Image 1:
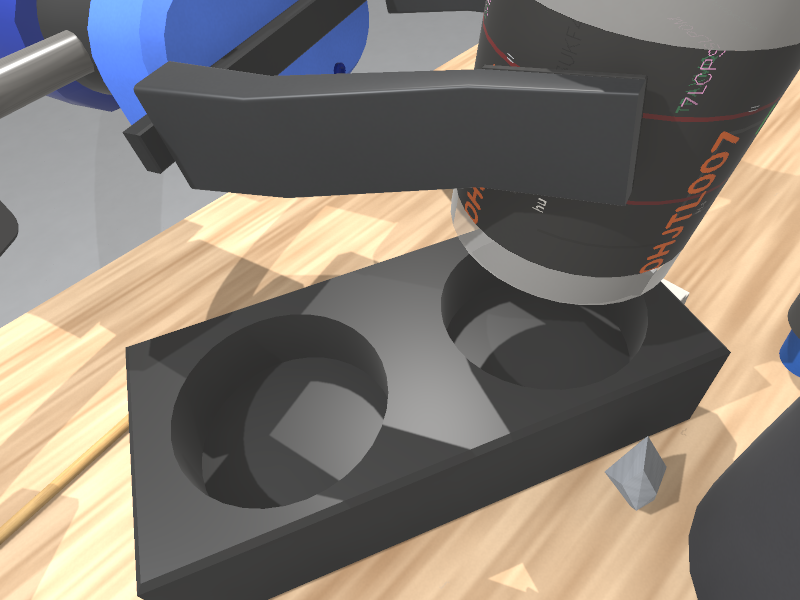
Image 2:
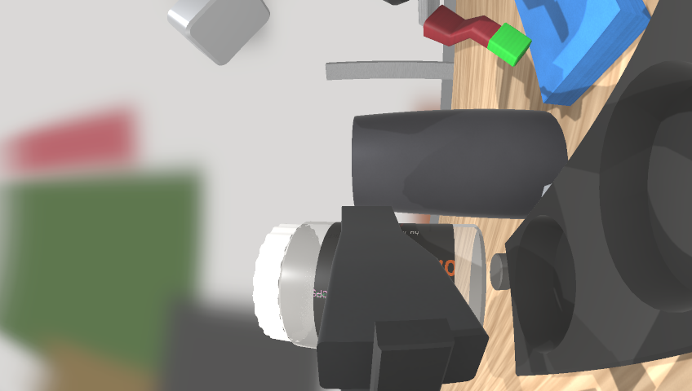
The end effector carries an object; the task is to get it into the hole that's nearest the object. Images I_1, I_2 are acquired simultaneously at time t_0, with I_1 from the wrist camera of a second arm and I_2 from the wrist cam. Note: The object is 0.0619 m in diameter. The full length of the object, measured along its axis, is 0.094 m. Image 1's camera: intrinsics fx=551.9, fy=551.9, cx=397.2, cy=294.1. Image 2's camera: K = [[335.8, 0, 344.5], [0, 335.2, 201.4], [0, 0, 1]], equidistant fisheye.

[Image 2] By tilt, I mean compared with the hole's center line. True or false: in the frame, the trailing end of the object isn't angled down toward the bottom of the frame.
True
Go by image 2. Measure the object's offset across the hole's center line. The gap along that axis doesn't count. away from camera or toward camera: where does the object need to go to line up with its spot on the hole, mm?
toward camera, 2.5 mm
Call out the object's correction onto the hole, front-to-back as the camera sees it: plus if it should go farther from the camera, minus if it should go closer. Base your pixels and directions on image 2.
-2.5 mm
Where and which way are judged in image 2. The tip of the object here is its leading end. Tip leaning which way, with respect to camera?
Toward the camera.
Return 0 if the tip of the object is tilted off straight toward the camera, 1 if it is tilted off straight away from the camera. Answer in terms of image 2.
0
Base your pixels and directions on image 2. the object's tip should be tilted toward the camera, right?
no
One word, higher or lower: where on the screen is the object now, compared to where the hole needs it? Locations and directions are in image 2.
lower
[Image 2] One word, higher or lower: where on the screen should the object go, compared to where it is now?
higher
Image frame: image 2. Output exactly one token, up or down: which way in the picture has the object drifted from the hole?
down
